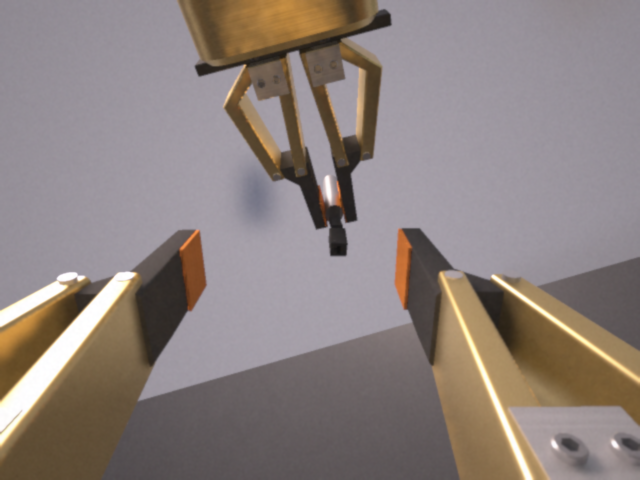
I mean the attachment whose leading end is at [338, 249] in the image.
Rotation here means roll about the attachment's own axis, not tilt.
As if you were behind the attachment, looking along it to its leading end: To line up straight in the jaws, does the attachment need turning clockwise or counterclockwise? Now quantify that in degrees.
16° clockwise
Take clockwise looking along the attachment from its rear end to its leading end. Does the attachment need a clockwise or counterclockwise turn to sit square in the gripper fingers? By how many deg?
16° clockwise
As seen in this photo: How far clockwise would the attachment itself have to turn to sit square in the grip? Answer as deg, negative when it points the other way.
-16
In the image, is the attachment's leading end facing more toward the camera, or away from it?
toward
